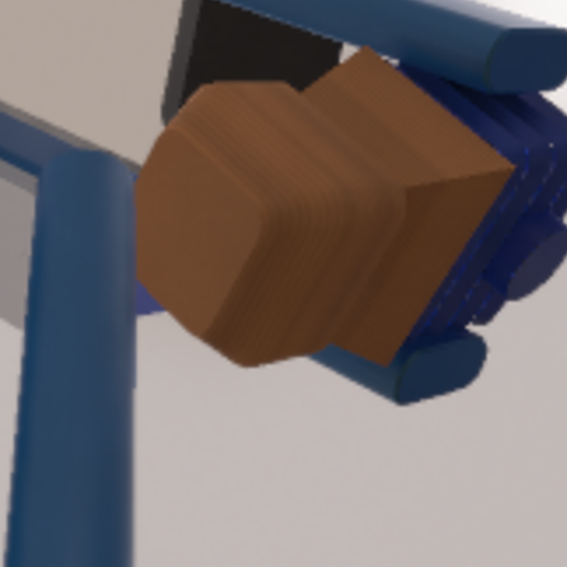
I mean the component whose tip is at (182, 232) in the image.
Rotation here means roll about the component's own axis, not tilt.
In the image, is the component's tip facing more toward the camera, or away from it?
Toward
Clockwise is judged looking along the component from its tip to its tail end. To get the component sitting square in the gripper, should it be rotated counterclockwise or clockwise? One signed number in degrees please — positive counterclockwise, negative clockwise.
18
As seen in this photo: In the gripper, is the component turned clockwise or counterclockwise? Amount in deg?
Clockwise, 18°
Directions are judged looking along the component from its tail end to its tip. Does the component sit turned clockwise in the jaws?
No
